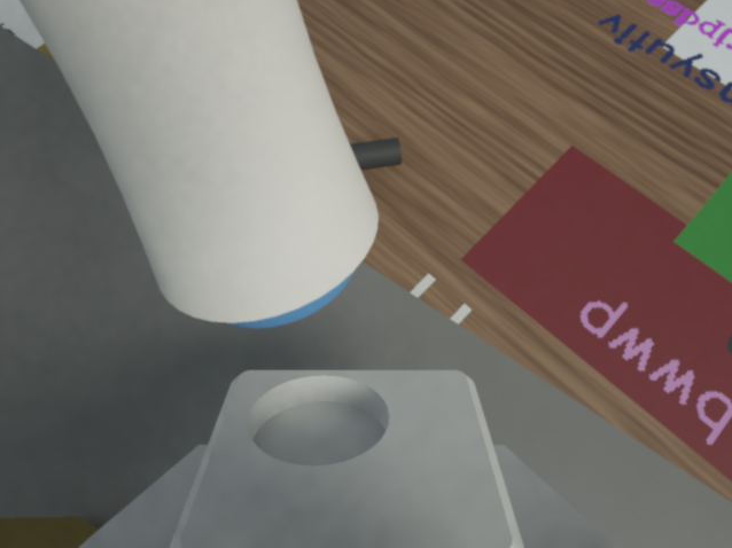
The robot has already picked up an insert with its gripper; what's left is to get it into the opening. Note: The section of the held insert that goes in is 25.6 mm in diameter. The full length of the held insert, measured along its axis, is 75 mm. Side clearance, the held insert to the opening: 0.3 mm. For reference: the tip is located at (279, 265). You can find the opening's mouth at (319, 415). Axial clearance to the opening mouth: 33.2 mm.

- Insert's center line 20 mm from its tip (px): (233, 155)
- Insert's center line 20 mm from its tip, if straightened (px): (270, 132)
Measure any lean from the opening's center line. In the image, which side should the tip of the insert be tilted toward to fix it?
Left
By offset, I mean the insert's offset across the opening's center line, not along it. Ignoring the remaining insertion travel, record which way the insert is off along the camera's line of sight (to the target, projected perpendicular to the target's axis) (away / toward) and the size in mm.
Toward, 6.0 mm
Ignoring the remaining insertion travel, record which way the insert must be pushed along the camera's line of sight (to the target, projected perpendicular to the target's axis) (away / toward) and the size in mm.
Away, 6.0 mm
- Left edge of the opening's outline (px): (247, 421)
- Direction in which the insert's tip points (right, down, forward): [0.19, 0.70, 0.69]
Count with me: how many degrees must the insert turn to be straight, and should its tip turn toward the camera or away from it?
20 degrees, toward the camera.
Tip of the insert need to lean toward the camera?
Yes
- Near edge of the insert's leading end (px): (287, 323)
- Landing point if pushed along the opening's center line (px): (290, 439)
